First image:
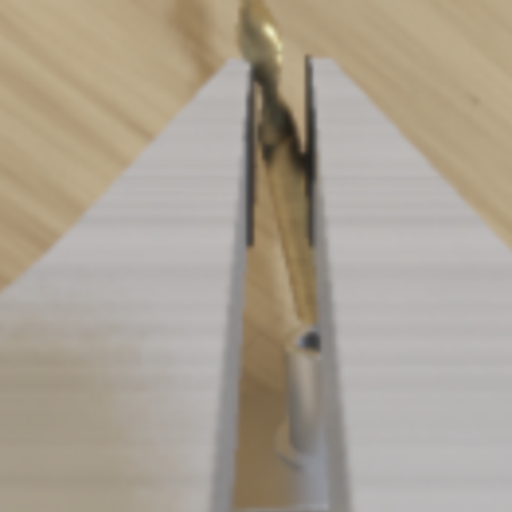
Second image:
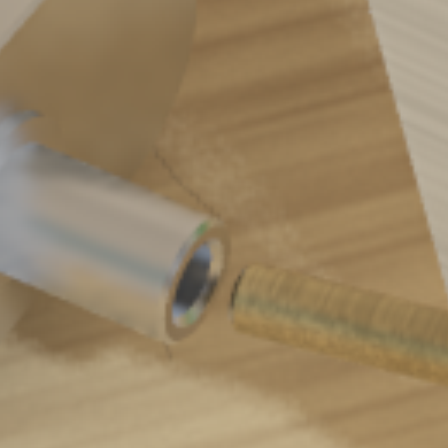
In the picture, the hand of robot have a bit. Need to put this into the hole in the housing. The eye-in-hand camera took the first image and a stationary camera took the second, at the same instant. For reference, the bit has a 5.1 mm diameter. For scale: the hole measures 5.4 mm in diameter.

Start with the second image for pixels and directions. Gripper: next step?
Swing the bit's back end 8.1° toward the bottom of the picture, pivoting on its leading end. Then push it straight in.
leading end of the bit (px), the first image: [317, 315]
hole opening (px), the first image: [318, 337]
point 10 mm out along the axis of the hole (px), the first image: [315, 268]
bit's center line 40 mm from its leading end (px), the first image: [255, 26]
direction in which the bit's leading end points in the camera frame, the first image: [0.19, 0.90, 0.40]
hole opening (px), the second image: [198, 283]
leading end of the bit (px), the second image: [241, 295]
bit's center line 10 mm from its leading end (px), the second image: [377, 330]
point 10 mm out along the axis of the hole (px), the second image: [323, 336]
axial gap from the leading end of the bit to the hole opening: 3.5 mm
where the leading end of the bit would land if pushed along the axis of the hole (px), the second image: [198, 277]
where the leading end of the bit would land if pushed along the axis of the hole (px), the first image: [318, 339]
